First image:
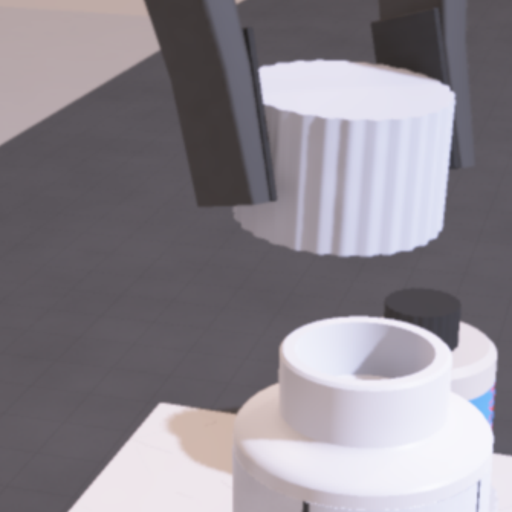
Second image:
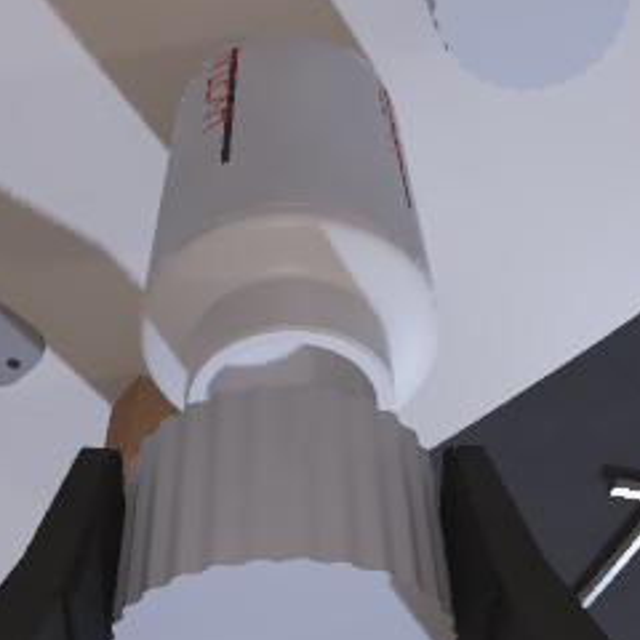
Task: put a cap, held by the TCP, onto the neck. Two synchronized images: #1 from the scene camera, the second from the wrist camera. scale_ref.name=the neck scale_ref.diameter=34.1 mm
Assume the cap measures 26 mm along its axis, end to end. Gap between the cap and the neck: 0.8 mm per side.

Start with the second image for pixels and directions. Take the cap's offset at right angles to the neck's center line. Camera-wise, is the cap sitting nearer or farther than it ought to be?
nearer
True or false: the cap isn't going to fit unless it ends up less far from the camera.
False
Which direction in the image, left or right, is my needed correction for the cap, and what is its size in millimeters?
Right, 1.4 mm
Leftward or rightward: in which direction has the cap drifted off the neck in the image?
Leftward
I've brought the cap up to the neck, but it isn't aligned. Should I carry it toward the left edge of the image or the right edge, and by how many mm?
The right edge, 1.4 mm
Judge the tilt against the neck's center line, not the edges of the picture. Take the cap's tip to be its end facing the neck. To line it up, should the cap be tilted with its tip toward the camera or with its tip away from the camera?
Tilt it 3° with its tip away from the camera.
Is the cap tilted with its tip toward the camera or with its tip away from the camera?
It's tilted 3° with its tip toward the camera.
